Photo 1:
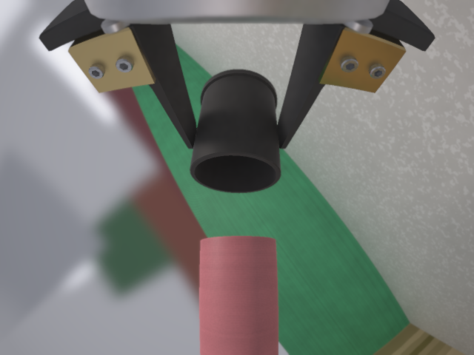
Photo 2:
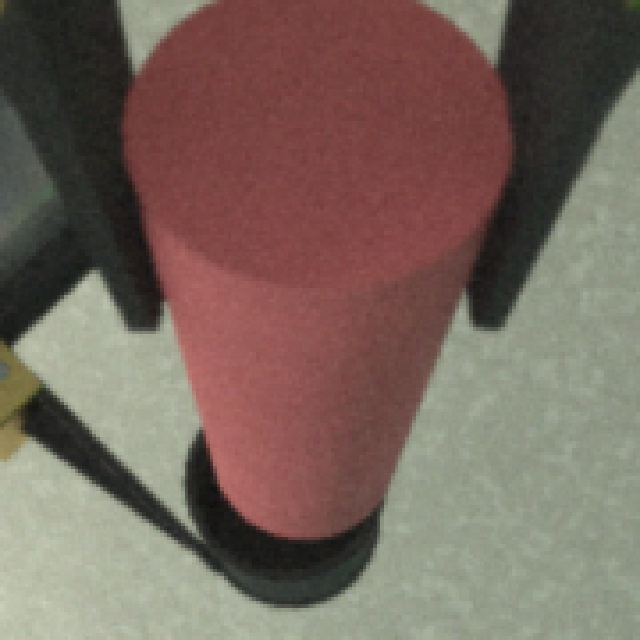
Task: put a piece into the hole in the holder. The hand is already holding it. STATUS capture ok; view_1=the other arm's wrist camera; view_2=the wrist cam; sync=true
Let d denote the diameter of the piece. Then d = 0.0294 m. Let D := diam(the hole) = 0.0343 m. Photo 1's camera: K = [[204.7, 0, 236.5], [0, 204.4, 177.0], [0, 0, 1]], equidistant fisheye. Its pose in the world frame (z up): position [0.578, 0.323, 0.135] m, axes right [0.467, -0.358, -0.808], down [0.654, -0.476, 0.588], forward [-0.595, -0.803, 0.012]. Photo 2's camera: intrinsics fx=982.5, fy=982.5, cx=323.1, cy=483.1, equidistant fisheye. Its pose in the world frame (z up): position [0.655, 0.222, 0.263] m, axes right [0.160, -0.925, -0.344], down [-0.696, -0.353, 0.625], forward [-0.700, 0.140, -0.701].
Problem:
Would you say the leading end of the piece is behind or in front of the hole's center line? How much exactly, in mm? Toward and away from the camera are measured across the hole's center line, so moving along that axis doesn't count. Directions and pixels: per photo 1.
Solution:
behind, 3.5 mm

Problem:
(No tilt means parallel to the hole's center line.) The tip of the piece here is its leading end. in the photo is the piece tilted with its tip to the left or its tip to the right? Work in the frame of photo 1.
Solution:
left

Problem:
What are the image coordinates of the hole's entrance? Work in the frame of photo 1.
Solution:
(235, 177)

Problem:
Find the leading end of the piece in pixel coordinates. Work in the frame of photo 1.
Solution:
(238, 242)

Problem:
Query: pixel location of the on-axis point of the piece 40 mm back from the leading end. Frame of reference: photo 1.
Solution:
(239, 340)

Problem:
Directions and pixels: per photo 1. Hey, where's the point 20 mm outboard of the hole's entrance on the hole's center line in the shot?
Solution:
(233, 224)

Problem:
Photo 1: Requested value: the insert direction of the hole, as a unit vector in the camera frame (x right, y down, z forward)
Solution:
[0.04, -0.90, 0.43]

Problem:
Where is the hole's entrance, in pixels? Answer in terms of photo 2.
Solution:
(285, 478)

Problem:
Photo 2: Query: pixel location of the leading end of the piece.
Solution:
(305, 448)

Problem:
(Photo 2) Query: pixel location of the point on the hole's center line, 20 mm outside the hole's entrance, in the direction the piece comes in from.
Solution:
(281, 453)

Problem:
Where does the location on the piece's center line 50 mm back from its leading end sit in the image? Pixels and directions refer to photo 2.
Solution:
(310, 323)

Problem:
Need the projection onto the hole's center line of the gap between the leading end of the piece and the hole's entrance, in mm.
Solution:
26.5 mm

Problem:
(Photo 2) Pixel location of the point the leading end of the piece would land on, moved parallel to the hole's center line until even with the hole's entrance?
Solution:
(307, 482)

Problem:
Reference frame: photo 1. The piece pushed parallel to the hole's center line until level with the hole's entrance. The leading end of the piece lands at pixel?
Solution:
(240, 180)
